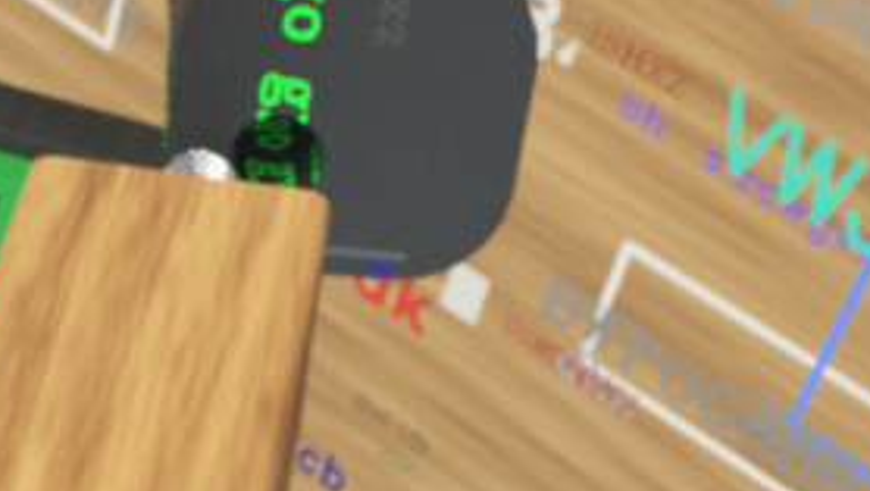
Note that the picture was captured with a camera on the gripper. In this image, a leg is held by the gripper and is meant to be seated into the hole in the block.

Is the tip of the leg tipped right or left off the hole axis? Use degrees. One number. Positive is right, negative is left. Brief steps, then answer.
Tip at [200, 185]
30 mm back along its center line: [150, 367]
If it were straight, that would be at [200, 379]
The difference has a component of 49.4 px left
At about 14.96 px/mm, that's 49.4 / 14.96 = 3.3 mm
Its rear end leans asin(3.3 / 30) = 6° that way, so its tip points right
=> 6
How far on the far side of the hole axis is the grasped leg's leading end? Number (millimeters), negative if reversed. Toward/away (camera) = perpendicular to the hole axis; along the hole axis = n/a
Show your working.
Tip at [200, 185], hole at [276, 158]
Gap along the axis ≈ 2.9 mm
Pushed straight in, it lands at [199, 168]
Its miss has a component of 6.5 px farther from the camera
Scale that way ≈ 11.85 px/mm
Offset = 6.5 / 11.85 = 0.5 mm
=> 0.5
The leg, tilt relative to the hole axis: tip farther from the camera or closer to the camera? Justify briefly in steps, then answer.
Tip at [200, 185]
30 mm back along its center line: [150, 367]
If it were straight, that would be at [200, 379]
The difference has a component of 12.1 px closer to the camera
At about 13.04 px/mm, that's 12.1 / 13.04 = 0.9 mm
Its rear end leans asin(0.9 / 30) = 2° that way, so its tip points farther from the camera
=> farther
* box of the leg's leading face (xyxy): [162, 150, 237, 219]
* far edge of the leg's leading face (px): [201, 220]
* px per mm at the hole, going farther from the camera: 11.9
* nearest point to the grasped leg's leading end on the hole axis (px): [277, 175]
